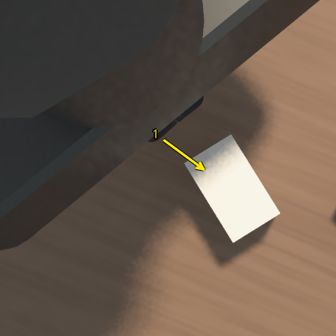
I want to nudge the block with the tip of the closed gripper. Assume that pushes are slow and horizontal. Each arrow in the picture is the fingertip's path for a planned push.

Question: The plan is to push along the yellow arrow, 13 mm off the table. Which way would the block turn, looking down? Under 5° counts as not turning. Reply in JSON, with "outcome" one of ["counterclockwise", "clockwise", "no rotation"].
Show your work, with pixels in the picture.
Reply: The push goes from (164, 140) to (203, 169).
In the picture, it goes mostly right.
The center of mass is at (233, 190).
The push's line passes through the center of mass.
Pushing right, through the center of mass, slides it with almost no turn.
Answer: {"outcome": "no rotation"}
